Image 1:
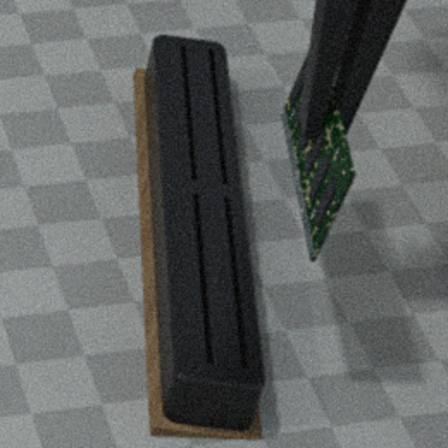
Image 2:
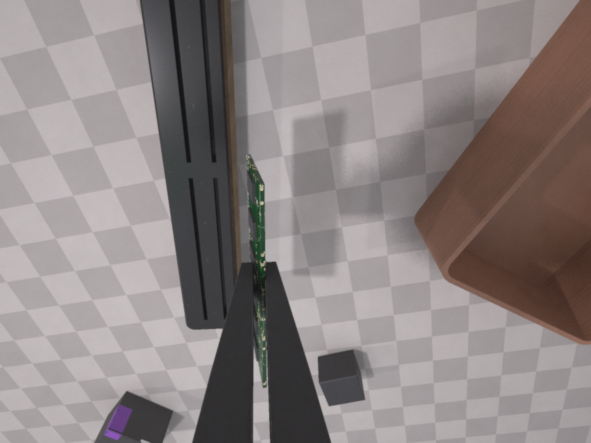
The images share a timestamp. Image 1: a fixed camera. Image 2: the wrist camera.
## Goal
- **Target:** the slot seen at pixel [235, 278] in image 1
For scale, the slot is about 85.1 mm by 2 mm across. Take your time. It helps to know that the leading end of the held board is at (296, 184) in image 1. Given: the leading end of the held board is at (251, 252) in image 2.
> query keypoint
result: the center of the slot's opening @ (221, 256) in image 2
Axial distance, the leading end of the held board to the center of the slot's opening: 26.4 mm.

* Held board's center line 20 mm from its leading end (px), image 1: (319, 134)
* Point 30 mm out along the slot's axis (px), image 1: (255, 206)
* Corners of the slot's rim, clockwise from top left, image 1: (224, 199), (230, 200), (247, 364), (241, 364)
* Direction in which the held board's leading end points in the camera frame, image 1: [-0.29, 0.79, 0.54]
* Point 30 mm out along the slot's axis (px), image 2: (215, 294)
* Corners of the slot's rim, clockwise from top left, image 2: (213, 181), (217, 181), (227, 317), (223, 317)
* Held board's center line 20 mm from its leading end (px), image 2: (257, 278)
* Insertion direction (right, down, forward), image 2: [-0.09, -0.48, 0.87]
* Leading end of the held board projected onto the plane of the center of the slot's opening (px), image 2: (251, 222)
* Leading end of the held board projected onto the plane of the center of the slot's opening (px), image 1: (278, 246)
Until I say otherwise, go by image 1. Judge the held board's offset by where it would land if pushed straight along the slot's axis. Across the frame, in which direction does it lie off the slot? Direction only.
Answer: right
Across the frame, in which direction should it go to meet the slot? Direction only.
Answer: left
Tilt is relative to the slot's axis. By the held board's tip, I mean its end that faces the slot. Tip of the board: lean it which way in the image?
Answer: Right
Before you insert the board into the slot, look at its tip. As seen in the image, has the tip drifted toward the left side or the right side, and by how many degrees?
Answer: The left side, 7 degrees
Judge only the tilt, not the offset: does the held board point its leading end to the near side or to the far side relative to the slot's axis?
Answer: Near side
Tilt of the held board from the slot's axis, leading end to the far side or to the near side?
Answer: Near side
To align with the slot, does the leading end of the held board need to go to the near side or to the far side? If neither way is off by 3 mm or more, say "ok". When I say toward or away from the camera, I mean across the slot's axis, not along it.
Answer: Near side
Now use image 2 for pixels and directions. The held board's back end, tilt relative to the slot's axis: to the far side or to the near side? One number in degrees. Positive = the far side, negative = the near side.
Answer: -4
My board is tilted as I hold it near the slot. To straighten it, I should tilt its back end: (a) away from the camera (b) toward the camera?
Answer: a
